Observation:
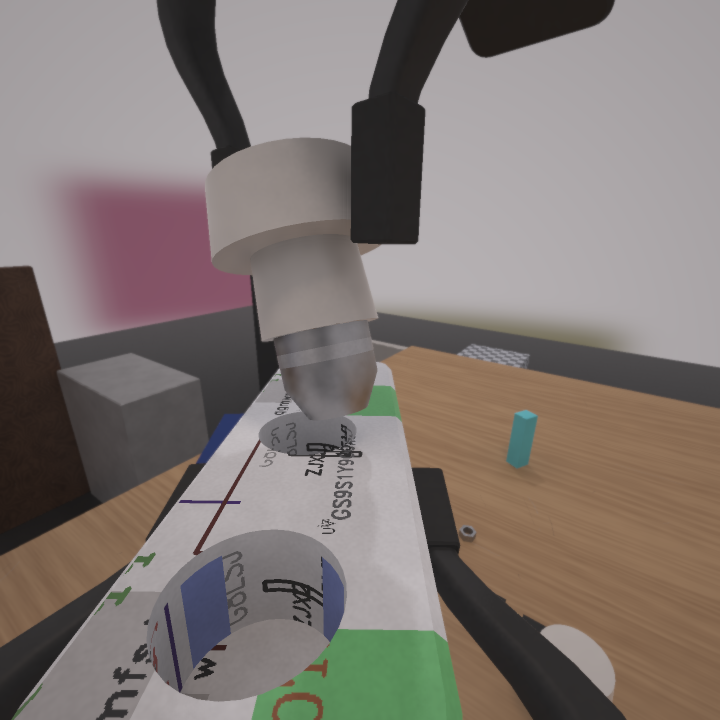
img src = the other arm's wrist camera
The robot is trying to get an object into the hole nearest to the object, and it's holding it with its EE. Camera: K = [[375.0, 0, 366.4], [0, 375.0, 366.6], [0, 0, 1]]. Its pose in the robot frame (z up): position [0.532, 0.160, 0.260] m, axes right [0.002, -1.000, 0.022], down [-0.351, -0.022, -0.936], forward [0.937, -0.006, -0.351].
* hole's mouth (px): (308, 430)
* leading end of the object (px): (338, 411)
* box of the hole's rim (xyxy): [258, 411, 356, 454]
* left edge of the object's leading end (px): (308, 418)
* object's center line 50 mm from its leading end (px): (292, 195)
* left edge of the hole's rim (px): (259, 432)
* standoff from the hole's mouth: 8.6 mm
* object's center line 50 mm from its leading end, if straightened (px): (337, 175)
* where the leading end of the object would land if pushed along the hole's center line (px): (338, 444)
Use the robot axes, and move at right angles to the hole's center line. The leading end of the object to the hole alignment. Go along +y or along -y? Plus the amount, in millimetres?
+y, 8.3 mm
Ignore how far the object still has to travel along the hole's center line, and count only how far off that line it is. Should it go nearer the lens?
No
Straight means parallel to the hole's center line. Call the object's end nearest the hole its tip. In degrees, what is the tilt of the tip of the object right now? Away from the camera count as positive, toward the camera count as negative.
-14°
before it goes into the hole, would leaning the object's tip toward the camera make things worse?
yes
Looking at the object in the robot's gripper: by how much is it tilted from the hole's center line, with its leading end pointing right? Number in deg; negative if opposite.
11
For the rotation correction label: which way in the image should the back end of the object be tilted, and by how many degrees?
Right, 11°
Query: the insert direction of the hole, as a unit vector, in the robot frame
[-0.07, 0.00, -1.00]
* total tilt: 18°
